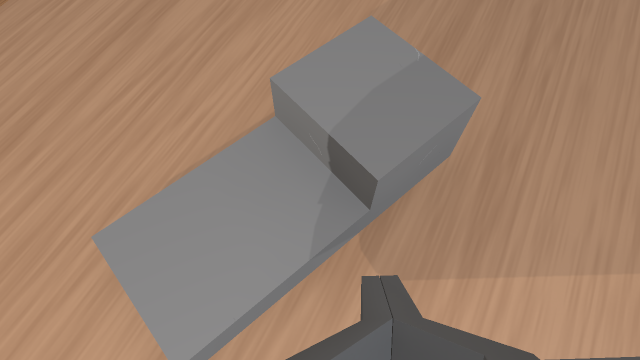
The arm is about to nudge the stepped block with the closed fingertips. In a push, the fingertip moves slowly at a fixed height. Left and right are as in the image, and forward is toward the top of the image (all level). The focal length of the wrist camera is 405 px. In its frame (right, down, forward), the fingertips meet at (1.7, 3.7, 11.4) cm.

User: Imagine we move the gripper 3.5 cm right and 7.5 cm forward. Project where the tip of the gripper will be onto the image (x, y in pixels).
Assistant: (458, 102)

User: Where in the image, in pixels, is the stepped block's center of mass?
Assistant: (317, 163)

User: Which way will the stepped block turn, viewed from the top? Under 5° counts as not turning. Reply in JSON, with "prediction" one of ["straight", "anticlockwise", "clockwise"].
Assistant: {"prediction": "anticlockwise"}
